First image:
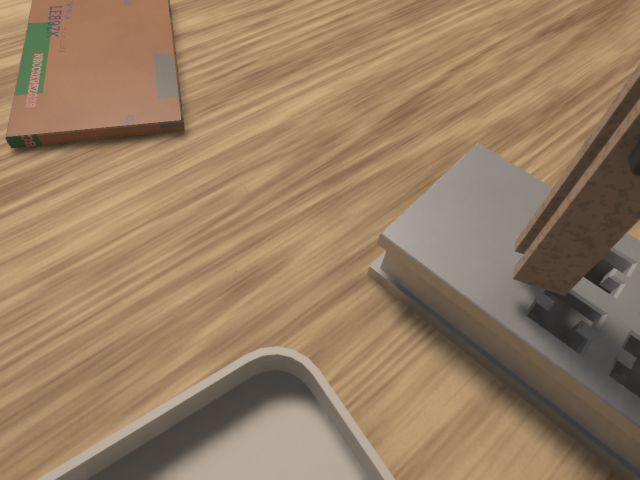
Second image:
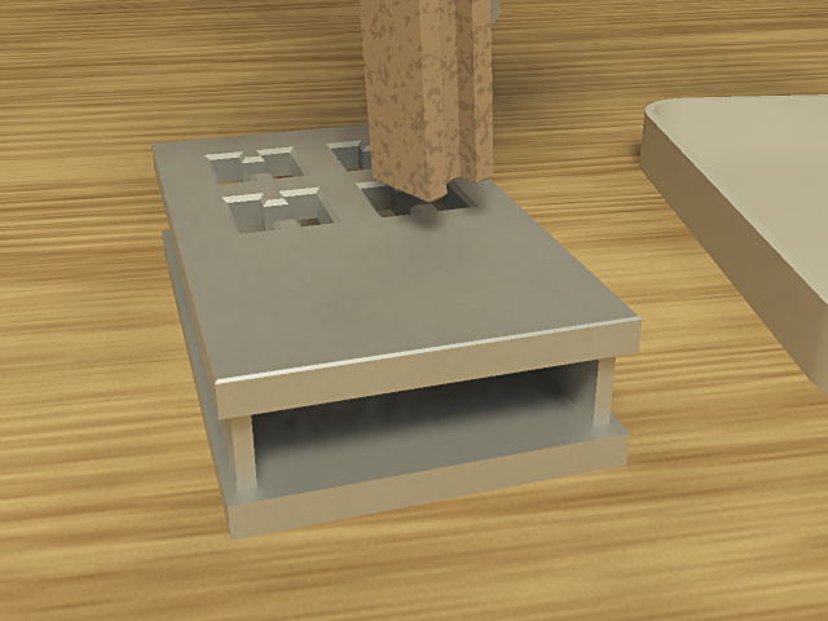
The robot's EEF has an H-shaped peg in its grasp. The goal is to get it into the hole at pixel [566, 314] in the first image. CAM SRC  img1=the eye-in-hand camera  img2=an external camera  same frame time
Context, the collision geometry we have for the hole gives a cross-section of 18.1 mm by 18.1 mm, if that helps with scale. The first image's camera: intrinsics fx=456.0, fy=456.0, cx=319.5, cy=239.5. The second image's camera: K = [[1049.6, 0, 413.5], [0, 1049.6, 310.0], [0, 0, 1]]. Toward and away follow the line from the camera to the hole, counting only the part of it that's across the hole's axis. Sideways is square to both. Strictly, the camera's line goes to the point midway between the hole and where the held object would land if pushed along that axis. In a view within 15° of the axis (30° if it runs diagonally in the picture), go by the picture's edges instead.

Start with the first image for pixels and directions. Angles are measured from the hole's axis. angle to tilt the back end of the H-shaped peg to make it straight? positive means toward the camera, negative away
+3°
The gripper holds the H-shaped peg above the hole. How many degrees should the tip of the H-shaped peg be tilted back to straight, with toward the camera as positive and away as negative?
-3°
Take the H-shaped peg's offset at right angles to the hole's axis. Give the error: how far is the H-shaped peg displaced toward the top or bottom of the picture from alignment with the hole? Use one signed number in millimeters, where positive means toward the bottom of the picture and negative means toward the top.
-15.3 mm
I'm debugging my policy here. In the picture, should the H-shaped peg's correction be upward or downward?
Downward
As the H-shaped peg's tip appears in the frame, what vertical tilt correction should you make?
Tip tilted up
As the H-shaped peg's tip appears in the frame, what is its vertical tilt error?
Tip tilted down
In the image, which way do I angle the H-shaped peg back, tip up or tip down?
Tip up
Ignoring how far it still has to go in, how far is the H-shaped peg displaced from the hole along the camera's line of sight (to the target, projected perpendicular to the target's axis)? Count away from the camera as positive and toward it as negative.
-0.9 mm
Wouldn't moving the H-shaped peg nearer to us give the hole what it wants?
No
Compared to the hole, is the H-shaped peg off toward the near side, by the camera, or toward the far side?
Toward the near side, 0.9 mm.
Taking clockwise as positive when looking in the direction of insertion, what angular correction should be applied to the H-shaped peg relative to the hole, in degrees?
23°
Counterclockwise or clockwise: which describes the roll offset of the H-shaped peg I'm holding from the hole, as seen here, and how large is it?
Counterclockwise, 23°.
